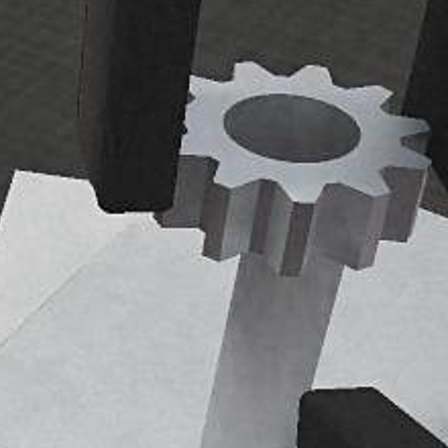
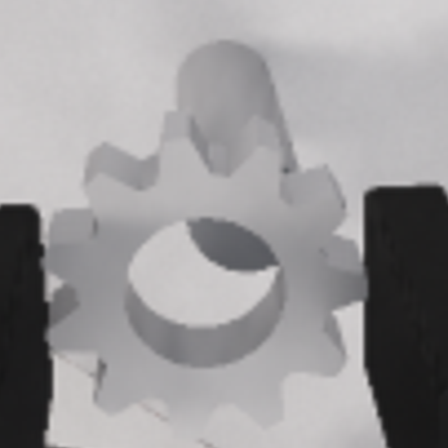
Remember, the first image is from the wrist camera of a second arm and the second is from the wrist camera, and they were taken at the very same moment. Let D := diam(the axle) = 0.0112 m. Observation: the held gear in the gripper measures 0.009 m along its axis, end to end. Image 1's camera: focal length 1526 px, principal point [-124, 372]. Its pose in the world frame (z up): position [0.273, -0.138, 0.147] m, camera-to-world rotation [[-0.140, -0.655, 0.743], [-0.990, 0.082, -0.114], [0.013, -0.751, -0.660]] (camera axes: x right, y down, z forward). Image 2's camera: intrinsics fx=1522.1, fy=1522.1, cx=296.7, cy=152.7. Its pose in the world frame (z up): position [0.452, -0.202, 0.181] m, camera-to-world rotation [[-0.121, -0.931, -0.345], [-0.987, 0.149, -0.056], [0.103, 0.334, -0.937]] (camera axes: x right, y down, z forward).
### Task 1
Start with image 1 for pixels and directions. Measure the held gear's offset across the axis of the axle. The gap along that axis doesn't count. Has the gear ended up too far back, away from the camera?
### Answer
No
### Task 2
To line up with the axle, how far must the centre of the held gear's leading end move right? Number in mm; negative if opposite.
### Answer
+2.9
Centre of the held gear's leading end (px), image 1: [277, 199]
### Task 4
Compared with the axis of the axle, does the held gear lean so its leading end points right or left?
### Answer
Right
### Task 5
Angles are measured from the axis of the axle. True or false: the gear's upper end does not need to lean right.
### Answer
false
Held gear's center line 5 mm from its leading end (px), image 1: [285, 158]
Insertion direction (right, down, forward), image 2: [-0.10, -0.33, 0.94]
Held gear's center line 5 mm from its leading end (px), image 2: [203, 277]
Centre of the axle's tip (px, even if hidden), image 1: [308, 189]
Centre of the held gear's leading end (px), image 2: [202, 256]
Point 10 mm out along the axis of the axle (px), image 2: [257, 260]
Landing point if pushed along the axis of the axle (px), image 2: [201, 251]
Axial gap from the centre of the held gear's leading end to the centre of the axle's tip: 1.1 mm
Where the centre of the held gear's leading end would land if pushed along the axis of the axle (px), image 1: [275, 208]
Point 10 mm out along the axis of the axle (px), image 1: [328, 108]
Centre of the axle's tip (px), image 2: [248, 215]
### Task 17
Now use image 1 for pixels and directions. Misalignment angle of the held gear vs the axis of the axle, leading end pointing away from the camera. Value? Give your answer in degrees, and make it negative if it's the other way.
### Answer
-1
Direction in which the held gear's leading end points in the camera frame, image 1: [0.01, 0.77, 0.64]
